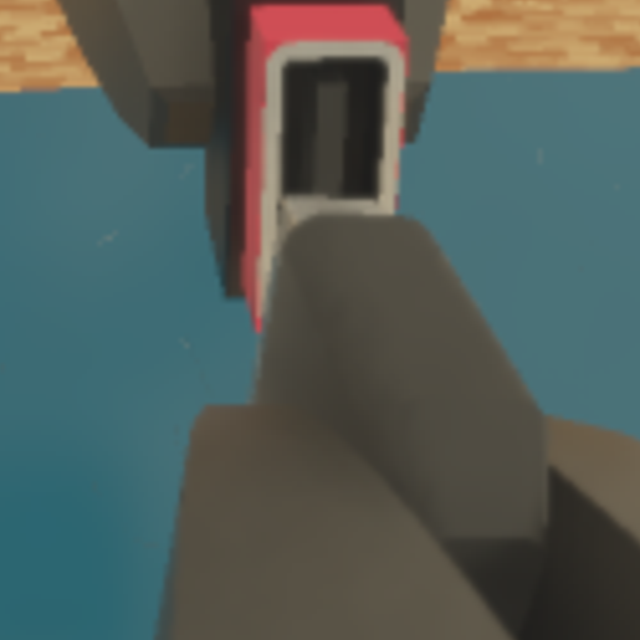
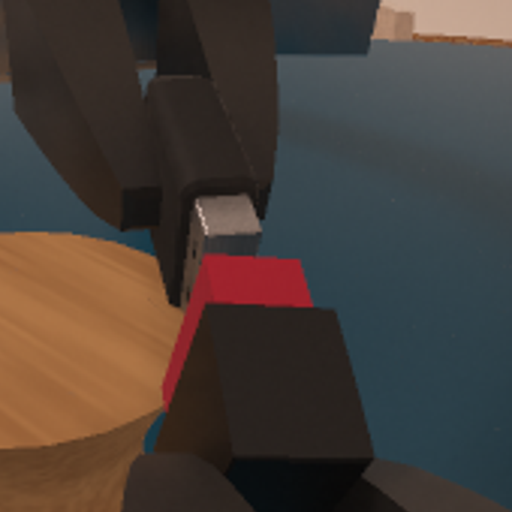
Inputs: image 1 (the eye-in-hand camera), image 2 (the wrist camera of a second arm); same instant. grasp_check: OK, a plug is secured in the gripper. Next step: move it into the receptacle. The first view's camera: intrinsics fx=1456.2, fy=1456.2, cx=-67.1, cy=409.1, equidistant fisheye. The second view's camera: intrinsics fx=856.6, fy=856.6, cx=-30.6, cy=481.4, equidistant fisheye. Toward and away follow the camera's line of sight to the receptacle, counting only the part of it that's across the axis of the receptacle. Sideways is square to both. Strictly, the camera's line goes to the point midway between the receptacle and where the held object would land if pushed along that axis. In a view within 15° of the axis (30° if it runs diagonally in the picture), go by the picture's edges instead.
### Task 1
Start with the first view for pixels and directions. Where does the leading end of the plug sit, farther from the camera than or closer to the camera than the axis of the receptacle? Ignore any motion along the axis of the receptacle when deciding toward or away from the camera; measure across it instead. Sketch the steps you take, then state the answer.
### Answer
The first view: tip at (307, 330), receptacle at (329, 191)
The second view: tip at (224, 288), receptacle at (225, 327)
Let g be the gap along the axis, d the offset away from the first view's camera, and s the offset to the right in the first view
s ≈ -4.7 mm
In the first view it looks 8.2 mm out along the axis: 0.47 g + 0.88 d + 0.04 s = 8.2
In the second view it looks 4.7 mm out along the axis: 0.81 g - 0.44 d + 0.39 s = 4.7
Solving: g = 10.3 mm, d = 4.0 mm
=> farther

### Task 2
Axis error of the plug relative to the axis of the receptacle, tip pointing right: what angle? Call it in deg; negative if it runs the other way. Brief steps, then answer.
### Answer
Tip at (307, 330)
10 mm back along its center line: (343, 414)
If it were straight, that would be at (332, 415)
The difference has a component of 10.7 px right
At about 15.88 px/mm, that's 10.7 / 15.88 = 0.7 mm
Its back end leans asin(0.7 / 10) = 4° that way, so its tip points left
=> -4

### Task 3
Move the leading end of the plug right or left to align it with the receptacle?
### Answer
right

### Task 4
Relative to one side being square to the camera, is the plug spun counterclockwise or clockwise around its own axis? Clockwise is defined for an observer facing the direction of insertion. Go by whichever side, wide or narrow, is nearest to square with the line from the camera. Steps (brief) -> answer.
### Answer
Across its tip, its midline runs from (258, 329) to (355, 332)
Square to the camera, that would run from (261, 351) to (354, 310)
So it's rolled about 30° clockwise
=> clockwise

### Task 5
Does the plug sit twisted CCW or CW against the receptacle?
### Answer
It sits twisted 6° CW.
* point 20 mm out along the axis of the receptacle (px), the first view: (386, 337)
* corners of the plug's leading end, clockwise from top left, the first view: (281, 194), (383, 199), (329, 452), (236, 450)
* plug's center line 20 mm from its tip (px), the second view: (188, 178)
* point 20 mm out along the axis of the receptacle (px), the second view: (196, 201)
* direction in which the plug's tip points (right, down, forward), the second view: [0.07, 0.89, -0.46]
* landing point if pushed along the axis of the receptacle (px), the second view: (238, 356)
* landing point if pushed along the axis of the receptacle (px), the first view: (285, 257)
